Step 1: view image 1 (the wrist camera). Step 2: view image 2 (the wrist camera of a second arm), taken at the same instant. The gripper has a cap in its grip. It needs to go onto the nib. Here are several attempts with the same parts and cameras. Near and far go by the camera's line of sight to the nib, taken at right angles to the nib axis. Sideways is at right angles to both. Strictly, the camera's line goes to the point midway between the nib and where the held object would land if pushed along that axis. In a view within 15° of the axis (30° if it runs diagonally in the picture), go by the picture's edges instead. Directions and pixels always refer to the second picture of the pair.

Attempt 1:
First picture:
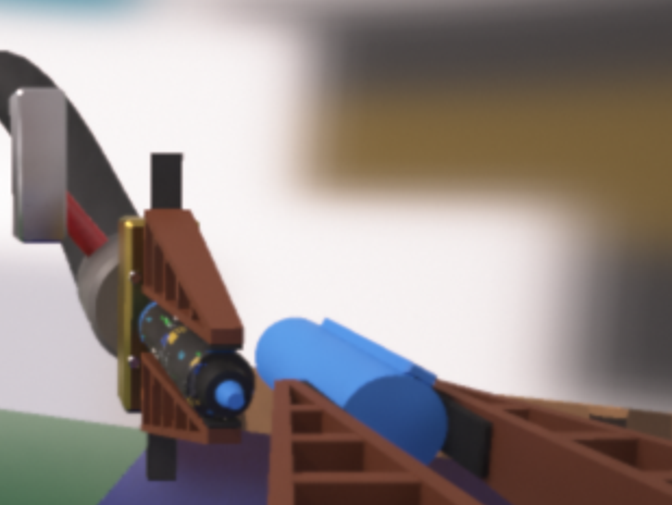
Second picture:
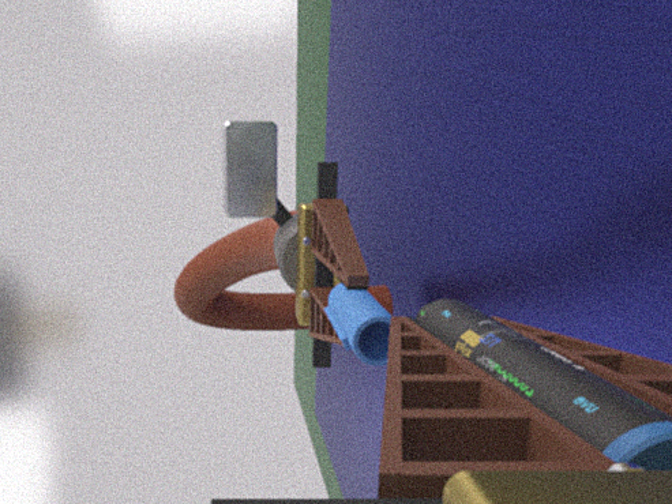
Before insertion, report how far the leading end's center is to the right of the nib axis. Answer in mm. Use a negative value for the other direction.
-14.0
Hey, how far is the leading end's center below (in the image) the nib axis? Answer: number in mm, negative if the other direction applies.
11.4
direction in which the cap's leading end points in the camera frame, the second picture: [0.00, 0.20, -0.98]

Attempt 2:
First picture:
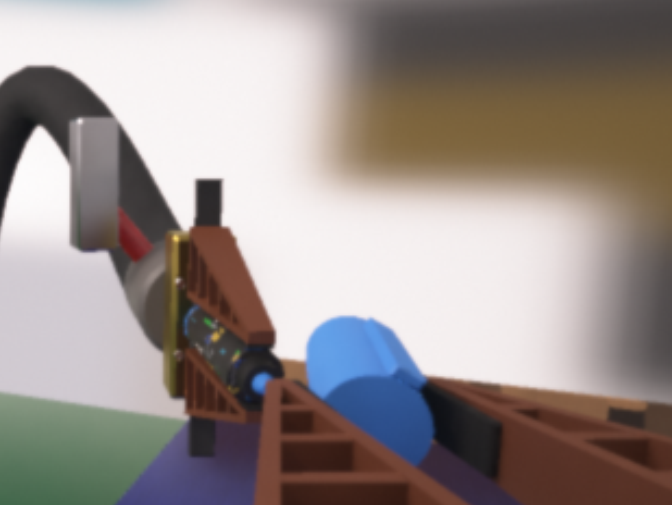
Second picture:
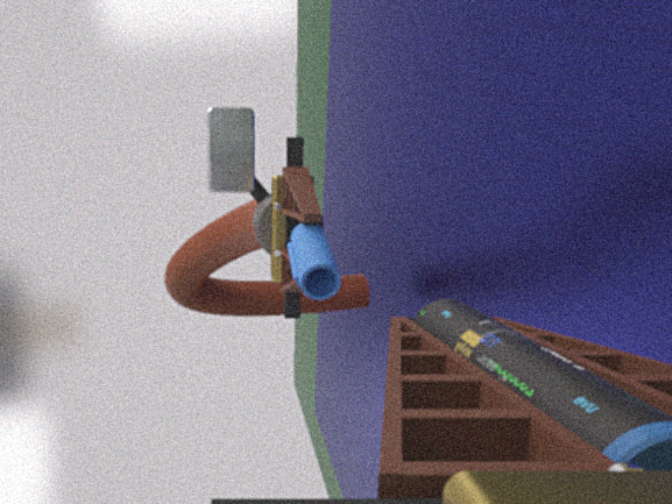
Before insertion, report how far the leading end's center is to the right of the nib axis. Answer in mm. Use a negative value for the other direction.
-27.6
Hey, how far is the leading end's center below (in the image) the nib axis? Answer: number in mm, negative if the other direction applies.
0.5
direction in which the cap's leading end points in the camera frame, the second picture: [0.00, 0.45, -0.89]

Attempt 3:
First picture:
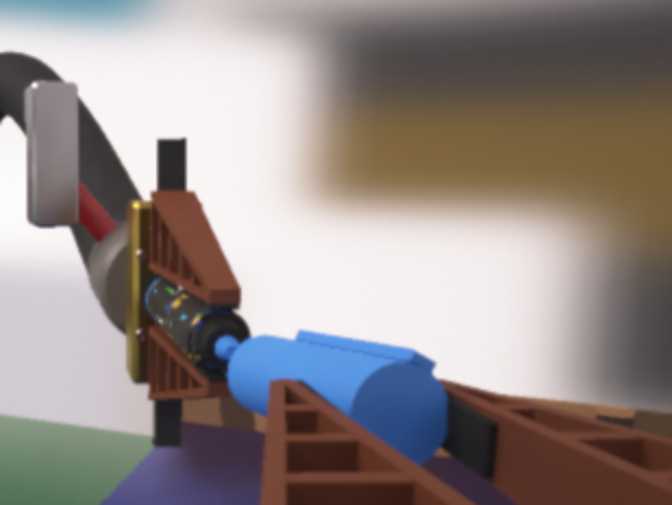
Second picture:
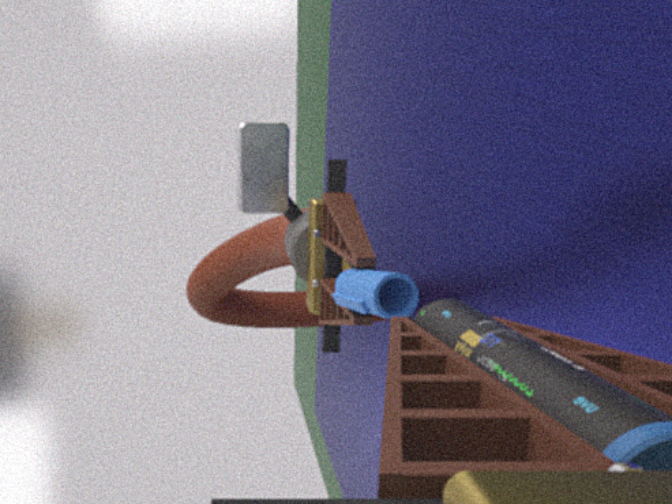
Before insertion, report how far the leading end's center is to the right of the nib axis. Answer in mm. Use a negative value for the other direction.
-1.7
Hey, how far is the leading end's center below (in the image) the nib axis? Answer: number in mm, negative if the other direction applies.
0.0
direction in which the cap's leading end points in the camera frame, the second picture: [0.11, 0.02, -0.99]

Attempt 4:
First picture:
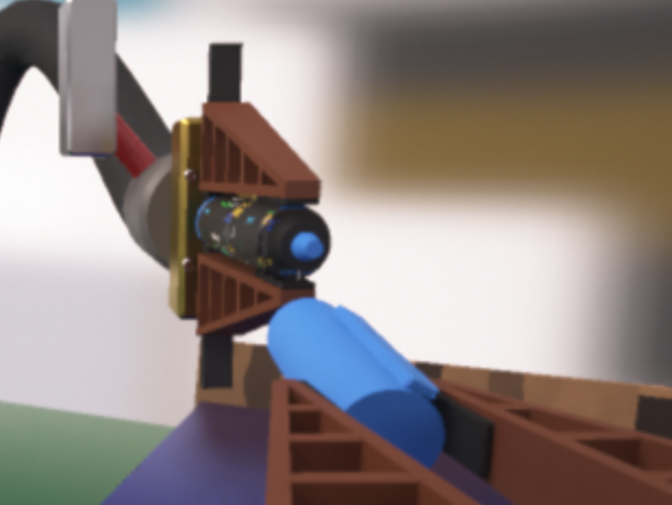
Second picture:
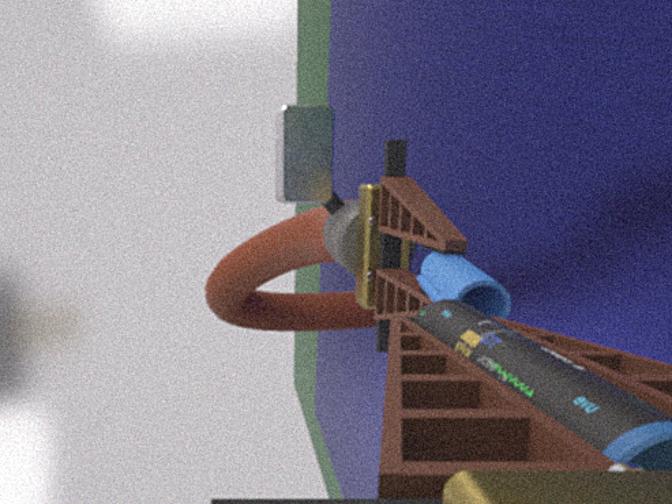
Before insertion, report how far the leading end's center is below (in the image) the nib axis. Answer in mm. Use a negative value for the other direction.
-12.8
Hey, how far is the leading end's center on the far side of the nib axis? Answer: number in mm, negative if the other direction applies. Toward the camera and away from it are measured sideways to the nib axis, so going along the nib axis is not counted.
16.3
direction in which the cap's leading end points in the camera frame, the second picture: [-0.13, 0.23, -0.96]
